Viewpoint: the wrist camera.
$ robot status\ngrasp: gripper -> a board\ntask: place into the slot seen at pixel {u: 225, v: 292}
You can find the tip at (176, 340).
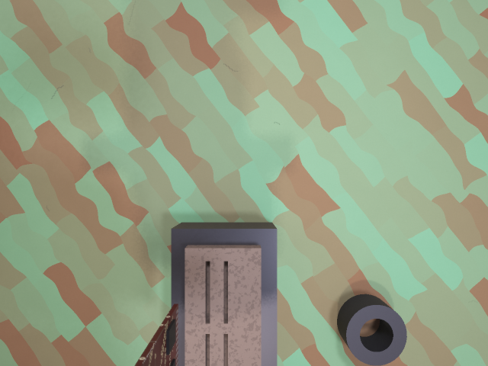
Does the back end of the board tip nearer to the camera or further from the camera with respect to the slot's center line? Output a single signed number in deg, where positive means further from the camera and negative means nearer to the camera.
-1
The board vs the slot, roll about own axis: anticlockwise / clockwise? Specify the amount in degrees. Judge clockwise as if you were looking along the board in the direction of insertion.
0°
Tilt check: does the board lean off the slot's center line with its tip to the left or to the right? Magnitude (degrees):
0°
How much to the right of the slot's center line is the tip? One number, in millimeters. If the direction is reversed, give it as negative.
-13.8
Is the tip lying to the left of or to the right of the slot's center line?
left
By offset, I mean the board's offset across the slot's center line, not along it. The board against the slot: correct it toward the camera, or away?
toward the camera
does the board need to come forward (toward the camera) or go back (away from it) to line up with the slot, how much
forward, 15.6 mm
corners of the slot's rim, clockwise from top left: (223, 261), (228, 261), (228, 323), (223, 323)
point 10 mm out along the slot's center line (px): (224, 299)
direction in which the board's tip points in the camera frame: [0.00, 0.03, 1.00]
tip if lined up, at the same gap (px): (222, 312)
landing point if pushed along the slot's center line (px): (186, 315)
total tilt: 2°
